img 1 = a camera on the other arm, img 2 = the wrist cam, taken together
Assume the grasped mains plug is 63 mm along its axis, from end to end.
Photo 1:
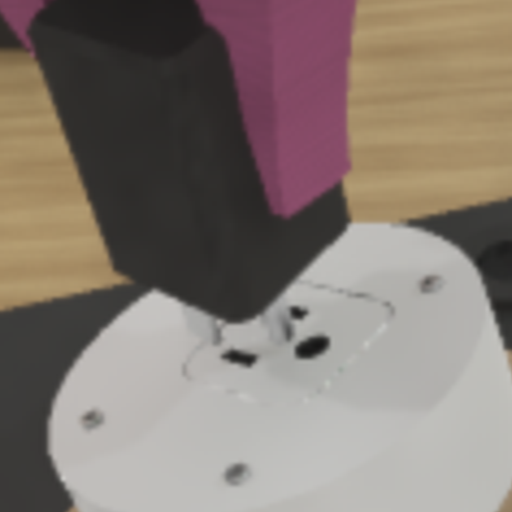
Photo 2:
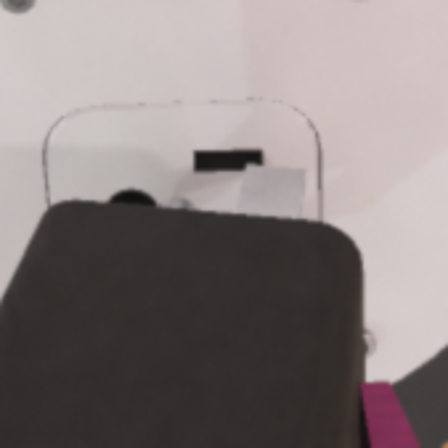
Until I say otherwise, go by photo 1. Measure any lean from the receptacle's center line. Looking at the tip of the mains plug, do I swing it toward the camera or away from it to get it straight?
Toward

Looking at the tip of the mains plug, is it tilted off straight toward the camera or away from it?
Away

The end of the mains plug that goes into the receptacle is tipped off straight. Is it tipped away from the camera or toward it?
away

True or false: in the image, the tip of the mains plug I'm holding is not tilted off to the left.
False

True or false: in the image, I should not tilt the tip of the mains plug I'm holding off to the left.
True

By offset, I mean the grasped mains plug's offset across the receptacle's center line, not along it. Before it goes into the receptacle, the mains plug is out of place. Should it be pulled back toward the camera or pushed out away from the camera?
Pulled back

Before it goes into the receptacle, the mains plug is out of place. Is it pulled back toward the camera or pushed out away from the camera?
Pushed out

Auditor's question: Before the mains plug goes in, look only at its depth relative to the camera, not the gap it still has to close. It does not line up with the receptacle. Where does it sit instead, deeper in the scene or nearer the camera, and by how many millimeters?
Deeper in the scene, 4 mm

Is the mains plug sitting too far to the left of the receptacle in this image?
Yes

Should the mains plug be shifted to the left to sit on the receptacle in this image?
No
